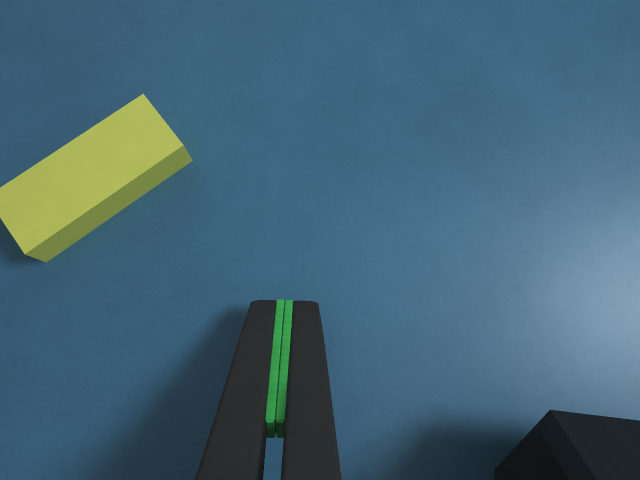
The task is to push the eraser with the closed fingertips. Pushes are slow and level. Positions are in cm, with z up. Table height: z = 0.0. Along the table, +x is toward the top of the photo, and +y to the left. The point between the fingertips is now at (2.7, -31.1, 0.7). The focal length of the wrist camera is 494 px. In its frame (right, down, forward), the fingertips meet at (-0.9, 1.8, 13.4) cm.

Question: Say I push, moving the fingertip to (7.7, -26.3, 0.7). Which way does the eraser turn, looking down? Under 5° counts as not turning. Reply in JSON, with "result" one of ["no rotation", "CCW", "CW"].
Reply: {"result": "CCW"}

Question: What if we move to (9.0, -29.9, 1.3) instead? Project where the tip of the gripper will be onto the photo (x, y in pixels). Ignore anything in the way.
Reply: (245, 87)
